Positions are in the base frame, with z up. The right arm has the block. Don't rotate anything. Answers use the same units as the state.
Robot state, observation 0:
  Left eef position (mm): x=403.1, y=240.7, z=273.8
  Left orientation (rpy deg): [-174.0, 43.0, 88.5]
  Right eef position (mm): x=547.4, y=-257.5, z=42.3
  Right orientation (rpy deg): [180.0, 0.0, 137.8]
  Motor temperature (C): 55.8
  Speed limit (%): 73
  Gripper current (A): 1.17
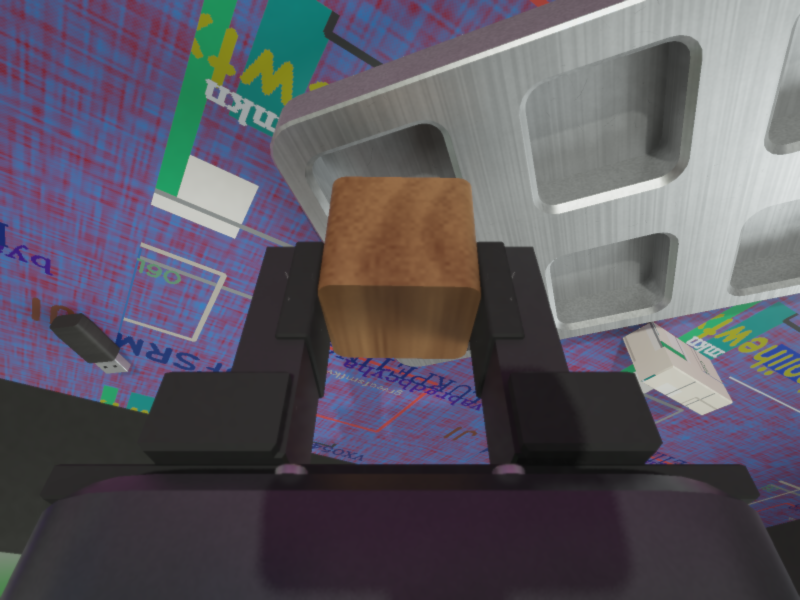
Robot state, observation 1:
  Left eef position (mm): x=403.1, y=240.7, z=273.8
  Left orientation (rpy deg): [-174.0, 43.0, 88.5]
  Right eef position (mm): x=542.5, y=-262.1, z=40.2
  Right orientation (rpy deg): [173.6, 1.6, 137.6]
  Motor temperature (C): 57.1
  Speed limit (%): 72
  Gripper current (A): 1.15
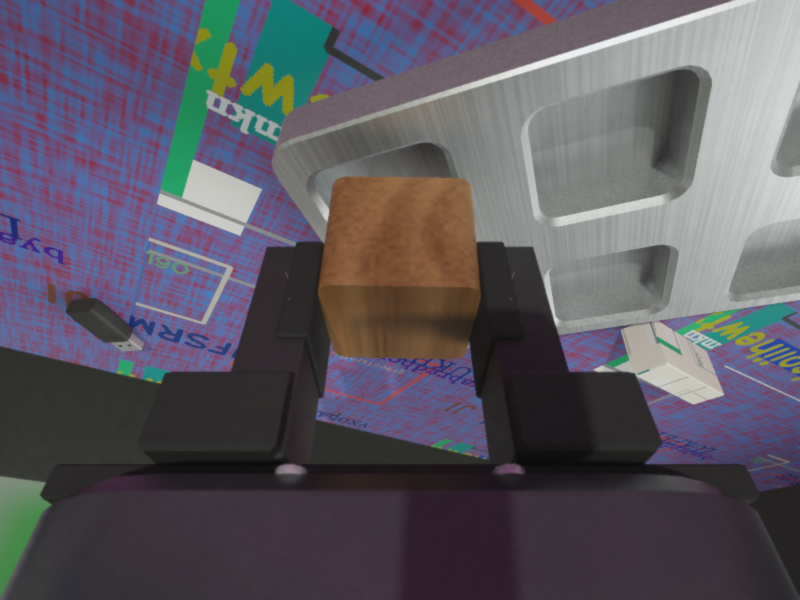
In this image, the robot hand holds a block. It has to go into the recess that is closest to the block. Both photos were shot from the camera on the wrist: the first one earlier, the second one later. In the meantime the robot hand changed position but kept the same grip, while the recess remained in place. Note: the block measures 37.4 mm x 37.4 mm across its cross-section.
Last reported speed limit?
72%

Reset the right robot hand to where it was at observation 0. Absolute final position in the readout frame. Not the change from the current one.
x=547.4, y=-257.5, z=42.3
